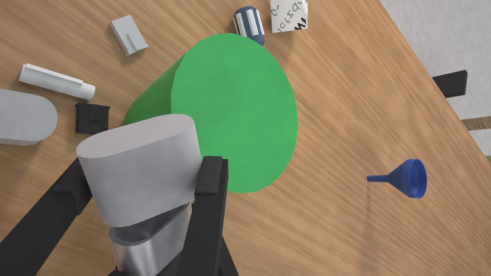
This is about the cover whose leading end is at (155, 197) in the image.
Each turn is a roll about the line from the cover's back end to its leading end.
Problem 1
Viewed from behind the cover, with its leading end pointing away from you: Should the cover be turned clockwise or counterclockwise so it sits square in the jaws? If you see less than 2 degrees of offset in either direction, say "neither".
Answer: clockwise

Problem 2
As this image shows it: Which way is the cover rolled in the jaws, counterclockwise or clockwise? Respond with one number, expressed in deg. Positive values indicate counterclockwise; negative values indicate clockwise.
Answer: +30.0
